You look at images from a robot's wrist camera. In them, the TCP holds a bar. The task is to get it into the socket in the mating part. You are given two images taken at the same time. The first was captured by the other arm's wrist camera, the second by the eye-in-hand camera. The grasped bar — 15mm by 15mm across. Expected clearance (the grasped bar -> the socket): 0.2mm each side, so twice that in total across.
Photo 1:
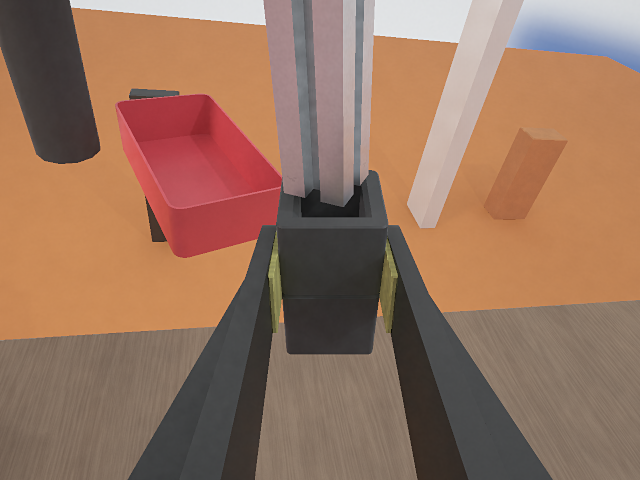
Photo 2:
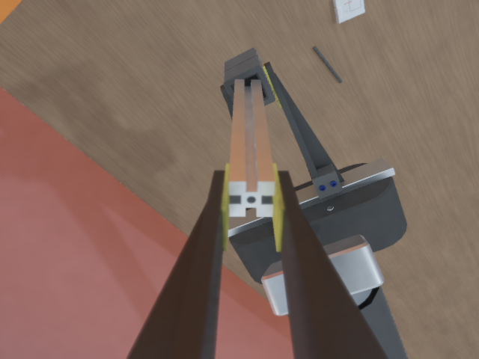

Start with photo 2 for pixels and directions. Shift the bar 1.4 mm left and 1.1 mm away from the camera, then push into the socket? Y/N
No. That move goes the wrong way. Tilt the bar's rear end 2° right, pivoting on its tip. Turn it 26° counterclockwise, as seen from its rear end. Shift the bar 1.4 mm right and 1.1 mm away from the camera. Then guide it straight in.

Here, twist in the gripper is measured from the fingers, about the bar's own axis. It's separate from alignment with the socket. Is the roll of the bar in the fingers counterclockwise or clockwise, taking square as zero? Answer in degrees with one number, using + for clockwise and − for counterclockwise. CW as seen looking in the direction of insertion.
0
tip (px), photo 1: (327, 183)
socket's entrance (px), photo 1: (331, 195)
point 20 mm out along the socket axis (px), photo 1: (333, 114)
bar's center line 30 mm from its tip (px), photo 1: (322, 49)
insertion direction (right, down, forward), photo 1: [0.00, 0.77, 0.63]
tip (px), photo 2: (247, 91)
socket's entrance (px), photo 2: (249, 92)
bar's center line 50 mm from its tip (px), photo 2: (248, 129)
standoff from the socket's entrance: 2.4 mm
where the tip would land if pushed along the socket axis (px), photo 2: (247, 90)
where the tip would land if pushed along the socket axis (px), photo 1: (327, 192)

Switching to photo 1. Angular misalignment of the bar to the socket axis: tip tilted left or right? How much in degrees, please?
right, 2°

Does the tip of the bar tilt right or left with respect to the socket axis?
right

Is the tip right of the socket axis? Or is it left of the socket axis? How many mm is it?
left, 1.1 mm

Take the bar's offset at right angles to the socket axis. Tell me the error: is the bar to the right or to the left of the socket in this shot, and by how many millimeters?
To the left, 1.1 millimeters
